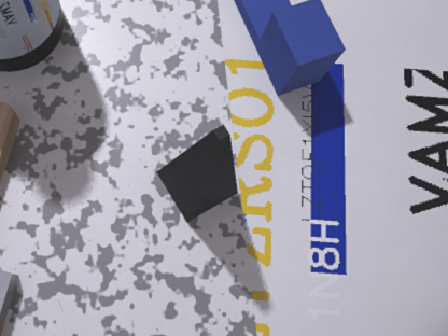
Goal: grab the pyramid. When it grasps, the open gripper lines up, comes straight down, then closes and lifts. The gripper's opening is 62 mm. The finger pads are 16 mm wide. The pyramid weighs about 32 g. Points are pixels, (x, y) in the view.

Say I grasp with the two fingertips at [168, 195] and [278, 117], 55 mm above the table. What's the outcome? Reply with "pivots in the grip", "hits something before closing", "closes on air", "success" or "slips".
success
